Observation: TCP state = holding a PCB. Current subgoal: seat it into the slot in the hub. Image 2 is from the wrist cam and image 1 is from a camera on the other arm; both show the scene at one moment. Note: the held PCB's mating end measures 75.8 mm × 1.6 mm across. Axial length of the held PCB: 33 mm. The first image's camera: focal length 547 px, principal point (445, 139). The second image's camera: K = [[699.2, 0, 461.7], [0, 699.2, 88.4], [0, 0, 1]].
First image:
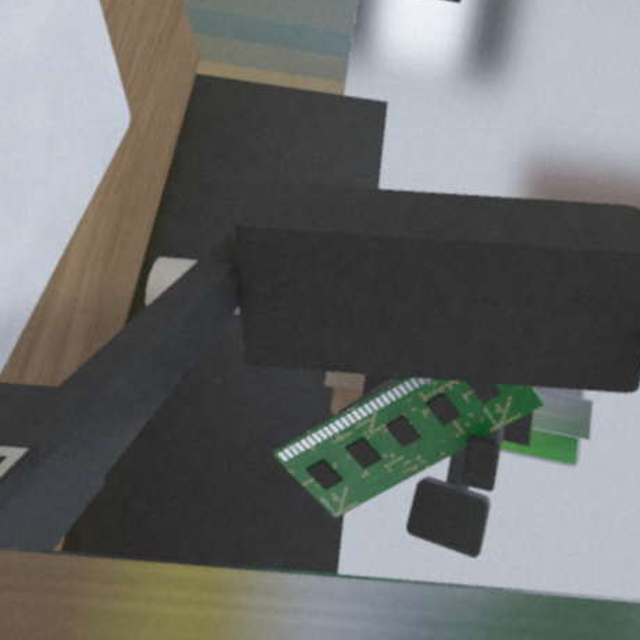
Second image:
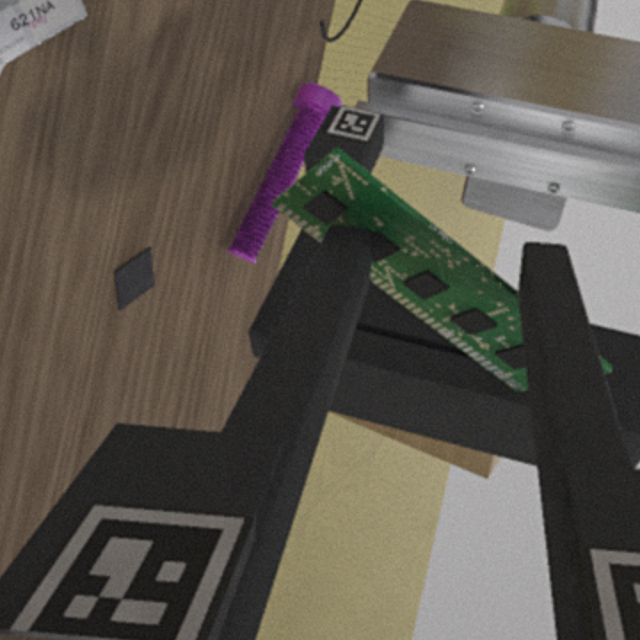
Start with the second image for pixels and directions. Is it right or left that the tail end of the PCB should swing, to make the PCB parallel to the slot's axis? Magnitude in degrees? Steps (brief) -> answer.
Leading end at (400, 299)
30 mm back along its center line: (472, 268)
If it were straight, that would be at (399, 228)
The difference has a component of 74.4 px right
At about 4.87 px/mm, that's 74.4 / 4.87 = 15.3 mm
Its tail end leans asin(15.3 / 30) = 31° that way, so its leading end points left
Answer: 31 degrees left
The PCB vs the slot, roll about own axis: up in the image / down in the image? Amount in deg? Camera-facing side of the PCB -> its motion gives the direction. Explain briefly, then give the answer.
Across its leading end, its midline runs from (278, 206) to (512, 384)
Matched to the slot, that would run from (266, 226) to (518, 363)
So it's rolled about 9° up in the image
Answer: 9 degrees up
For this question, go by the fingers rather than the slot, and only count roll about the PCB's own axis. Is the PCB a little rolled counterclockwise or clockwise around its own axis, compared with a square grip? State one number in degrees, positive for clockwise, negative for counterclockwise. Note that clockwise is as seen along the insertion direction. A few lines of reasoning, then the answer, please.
Across its leading end, its midline runs from (278, 206) to (512, 384)
Square in the fingers, that would run from (253, 260) to (521, 332)
So it's rolled about 21° clockwise
Answer: 21
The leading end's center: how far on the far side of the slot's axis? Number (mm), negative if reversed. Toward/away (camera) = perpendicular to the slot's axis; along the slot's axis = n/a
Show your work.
The second image: leading end at (400, 299), slot at (439, 346)
The first image: leading end at (381, 392), slot at (417, 335)
Let g be the gap along the axis, d the offset away from the second image's camera, and s the offset to the right in the second image
s ≈ -10.1 mm
In the second image it looks 9.7 mm out along the axis: 0.42 g + 0.91 d + 0.06 s = 9.7
In the first image it looks 16.1 mm out along the axis: 0.78 g + 0.59 d + 0.18 s = 16.1
Solving: g = 22.1 mm, d = 1.1 mm
Answer: 1.1
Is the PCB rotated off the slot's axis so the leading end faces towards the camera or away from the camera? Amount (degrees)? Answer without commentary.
14 degrees away
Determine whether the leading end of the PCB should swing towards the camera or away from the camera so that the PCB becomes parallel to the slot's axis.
Towards
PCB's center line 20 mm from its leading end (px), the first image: (416, 435)
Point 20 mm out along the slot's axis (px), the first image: (415, 392)
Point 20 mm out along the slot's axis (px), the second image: (442, 309)
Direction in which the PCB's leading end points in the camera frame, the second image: [-0.56, 0.43, 0.71]
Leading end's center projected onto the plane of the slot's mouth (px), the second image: (401, 341)
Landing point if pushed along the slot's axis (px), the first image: (382, 330)
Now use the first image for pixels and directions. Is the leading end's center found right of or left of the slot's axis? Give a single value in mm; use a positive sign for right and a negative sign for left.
-9.9
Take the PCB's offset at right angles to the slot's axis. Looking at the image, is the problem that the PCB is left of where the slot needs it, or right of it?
It's left of it.
